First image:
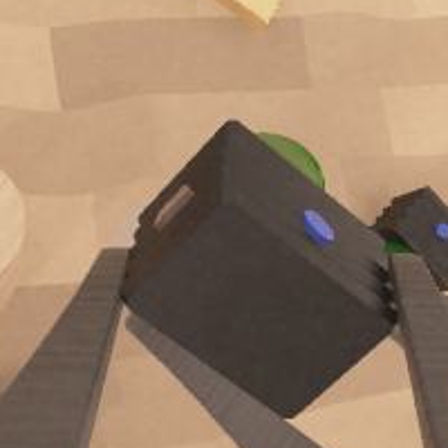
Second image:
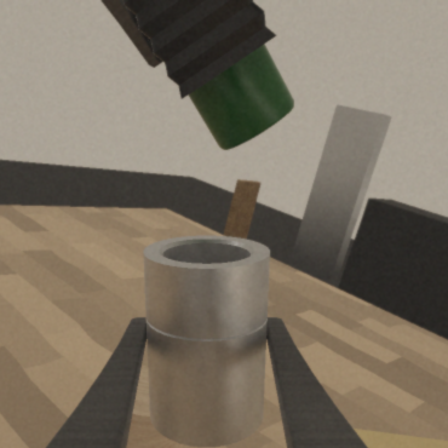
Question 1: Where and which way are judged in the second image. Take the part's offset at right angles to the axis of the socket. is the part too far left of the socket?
no
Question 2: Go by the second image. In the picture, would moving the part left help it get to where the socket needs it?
Yes
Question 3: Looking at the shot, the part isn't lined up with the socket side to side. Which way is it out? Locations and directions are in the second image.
Right
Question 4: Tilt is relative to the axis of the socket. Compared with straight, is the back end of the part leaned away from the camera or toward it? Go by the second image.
Toward the camera
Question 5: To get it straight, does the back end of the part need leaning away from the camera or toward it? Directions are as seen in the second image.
Away from the camera
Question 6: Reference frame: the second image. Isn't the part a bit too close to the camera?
No
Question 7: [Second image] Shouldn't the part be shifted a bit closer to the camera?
Yes
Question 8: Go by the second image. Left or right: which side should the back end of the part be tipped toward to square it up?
Right
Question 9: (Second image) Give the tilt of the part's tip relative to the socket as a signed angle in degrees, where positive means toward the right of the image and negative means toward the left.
+32°
